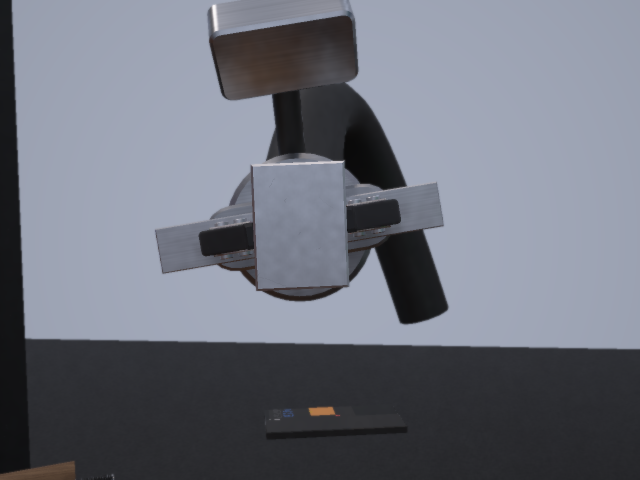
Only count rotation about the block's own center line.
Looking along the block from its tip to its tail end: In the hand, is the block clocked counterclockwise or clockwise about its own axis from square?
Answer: Clockwise
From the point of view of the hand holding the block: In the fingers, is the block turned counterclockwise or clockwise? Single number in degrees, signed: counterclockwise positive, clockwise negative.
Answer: 7
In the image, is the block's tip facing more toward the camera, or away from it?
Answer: Toward
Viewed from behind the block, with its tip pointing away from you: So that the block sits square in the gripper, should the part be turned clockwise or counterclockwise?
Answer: Clockwise
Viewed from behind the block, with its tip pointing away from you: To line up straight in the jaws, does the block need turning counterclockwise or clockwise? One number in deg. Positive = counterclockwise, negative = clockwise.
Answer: -7
